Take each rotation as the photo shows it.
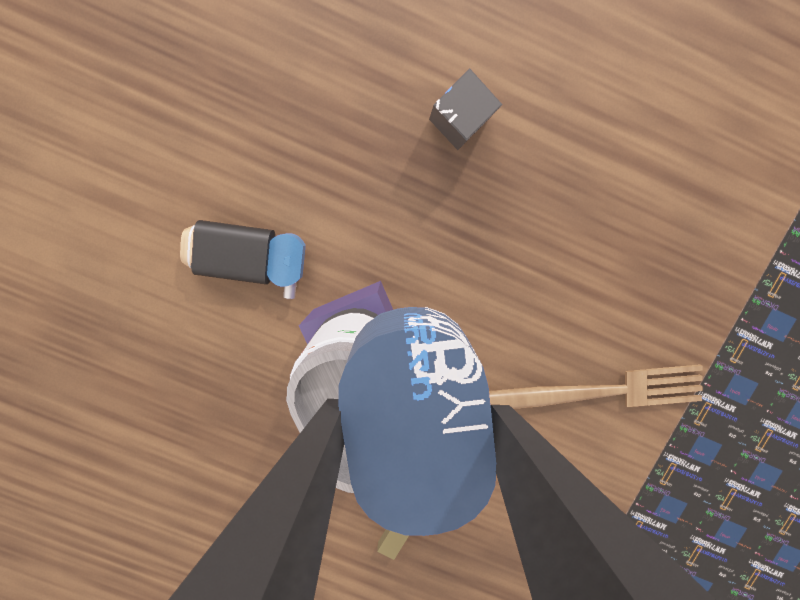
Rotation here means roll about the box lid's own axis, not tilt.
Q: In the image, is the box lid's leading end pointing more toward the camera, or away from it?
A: Away

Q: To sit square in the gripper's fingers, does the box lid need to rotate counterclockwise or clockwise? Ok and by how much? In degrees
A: 9° clockwise

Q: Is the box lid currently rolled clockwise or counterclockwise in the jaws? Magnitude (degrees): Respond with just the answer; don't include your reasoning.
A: 9° counterclockwise
